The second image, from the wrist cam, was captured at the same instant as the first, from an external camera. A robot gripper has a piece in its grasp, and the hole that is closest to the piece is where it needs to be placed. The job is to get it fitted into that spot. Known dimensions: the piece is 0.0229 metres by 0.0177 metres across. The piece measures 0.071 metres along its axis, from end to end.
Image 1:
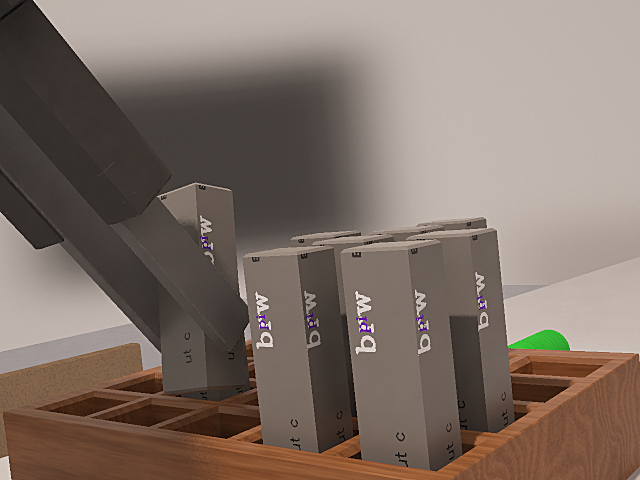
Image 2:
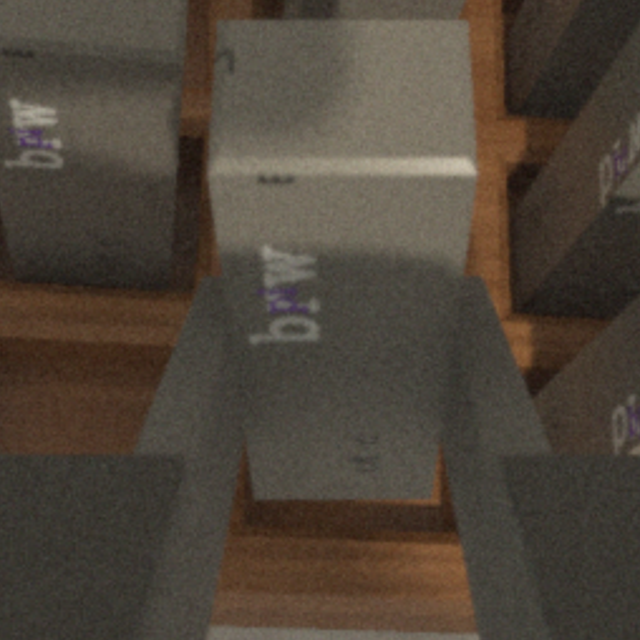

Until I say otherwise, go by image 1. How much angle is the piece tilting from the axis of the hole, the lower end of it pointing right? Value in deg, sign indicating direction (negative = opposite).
-3

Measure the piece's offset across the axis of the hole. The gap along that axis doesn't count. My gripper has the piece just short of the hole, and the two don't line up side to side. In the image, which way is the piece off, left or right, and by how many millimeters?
Left, 4.8 mm

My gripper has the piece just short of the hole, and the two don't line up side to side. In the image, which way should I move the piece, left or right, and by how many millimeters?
Right, 4.8 mm

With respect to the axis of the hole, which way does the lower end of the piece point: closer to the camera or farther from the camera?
closer

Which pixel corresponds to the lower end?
(204, 390)

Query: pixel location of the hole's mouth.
(222, 420)

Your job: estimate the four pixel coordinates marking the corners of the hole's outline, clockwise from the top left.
(164, 427), (218, 407), (279, 414), (226, 436)

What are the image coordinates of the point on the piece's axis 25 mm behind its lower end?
(200, 319)

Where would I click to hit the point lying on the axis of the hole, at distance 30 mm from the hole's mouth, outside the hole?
(212, 335)

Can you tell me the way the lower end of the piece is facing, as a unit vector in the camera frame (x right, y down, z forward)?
[0.09, 0.98, -0.20]

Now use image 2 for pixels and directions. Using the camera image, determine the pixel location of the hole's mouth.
(355, 437)

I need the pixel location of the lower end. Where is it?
(342, 440)

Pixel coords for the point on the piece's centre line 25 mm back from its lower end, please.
(342, 348)

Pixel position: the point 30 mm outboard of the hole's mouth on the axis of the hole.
(394, 378)

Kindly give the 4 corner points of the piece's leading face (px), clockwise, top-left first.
(265, 388), (419, 388), (423, 495), (261, 495)

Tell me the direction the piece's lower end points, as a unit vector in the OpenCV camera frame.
[0.00, 0.51, 0.86]

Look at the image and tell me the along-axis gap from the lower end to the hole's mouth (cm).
1.12

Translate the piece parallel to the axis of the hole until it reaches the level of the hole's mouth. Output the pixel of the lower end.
(331, 459)

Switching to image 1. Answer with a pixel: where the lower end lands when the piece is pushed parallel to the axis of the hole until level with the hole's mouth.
(208, 422)

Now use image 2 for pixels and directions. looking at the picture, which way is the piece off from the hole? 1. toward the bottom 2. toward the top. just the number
1

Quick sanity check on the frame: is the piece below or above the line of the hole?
Below

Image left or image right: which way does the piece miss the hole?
Image left
